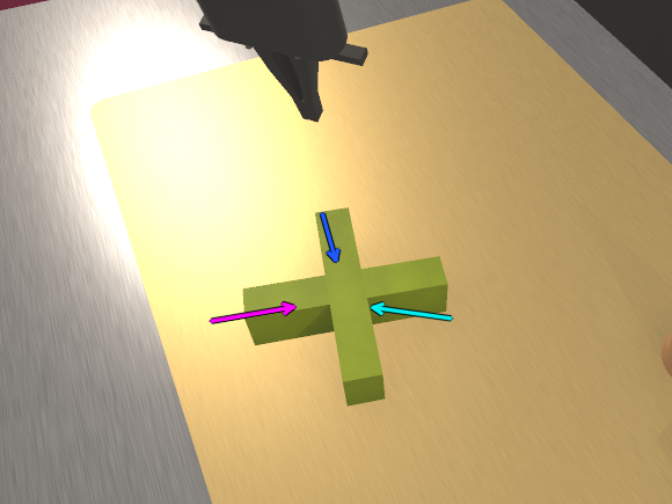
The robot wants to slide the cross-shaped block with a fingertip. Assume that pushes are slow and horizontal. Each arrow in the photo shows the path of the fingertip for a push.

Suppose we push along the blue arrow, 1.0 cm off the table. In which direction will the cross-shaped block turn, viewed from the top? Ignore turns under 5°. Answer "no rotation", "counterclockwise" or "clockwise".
no rotation
